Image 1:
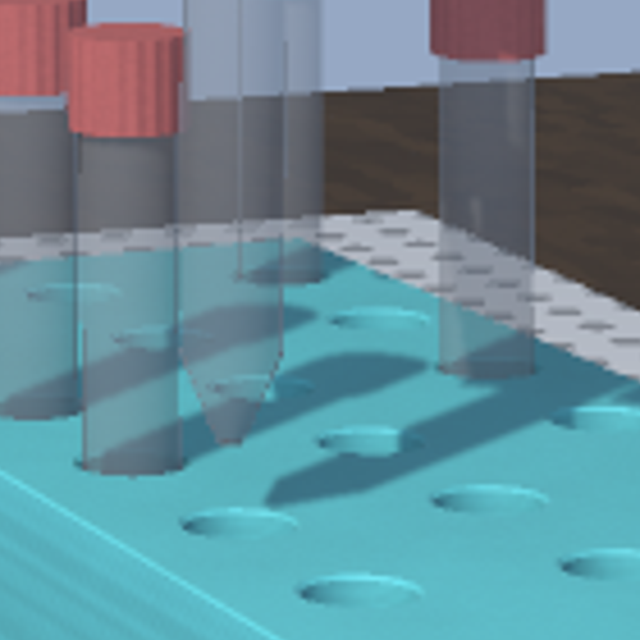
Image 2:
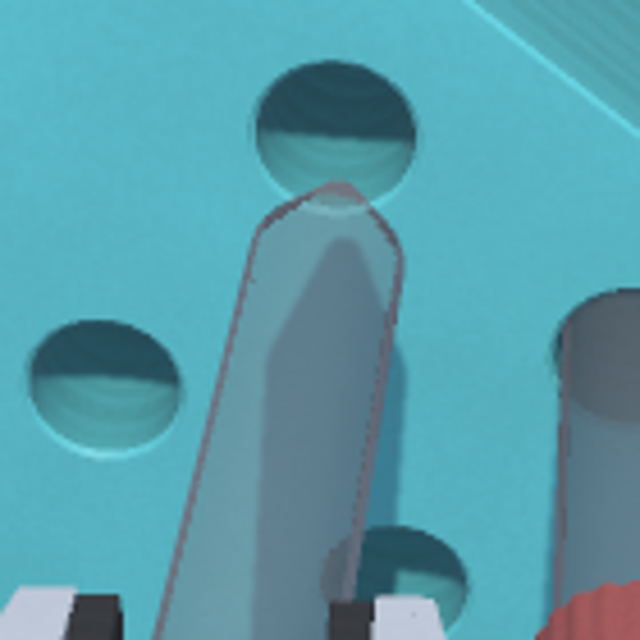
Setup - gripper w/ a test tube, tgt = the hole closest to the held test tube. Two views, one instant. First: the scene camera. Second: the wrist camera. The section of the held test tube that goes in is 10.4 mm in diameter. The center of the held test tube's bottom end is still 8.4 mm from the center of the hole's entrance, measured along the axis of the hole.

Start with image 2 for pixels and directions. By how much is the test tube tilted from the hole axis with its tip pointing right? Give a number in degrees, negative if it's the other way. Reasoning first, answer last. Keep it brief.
Tip at (340, 196)
30 mm back along its center line: (292, 430)
If it were straight, that would be at (300, 432)
The difference has a component of 8.2 px left
At about 16.53 px/mm, that's 8.2 / 16.53 = 0.5 mm
Its back end leans asin(0.5 / 30) = 1° that way, so its tip points right
So: 1
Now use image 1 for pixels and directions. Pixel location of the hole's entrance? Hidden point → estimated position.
(239, 523)
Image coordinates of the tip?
(229, 443)
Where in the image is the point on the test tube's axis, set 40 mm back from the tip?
(233, 61)
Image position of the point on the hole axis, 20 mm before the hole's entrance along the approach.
(238, 334)
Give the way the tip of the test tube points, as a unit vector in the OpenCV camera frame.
[0.02, 0.99, 0.17]
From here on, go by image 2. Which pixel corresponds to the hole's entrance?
(334, 139)
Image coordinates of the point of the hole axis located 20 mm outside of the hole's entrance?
(310, 279)
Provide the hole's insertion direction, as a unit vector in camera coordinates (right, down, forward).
[0.04, -0.53, 0.85]
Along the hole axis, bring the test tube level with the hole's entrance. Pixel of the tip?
(349, 140)
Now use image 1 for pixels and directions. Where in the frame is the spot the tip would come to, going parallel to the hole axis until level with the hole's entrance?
(230, 522)
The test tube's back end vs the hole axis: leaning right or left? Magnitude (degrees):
Right, 1°
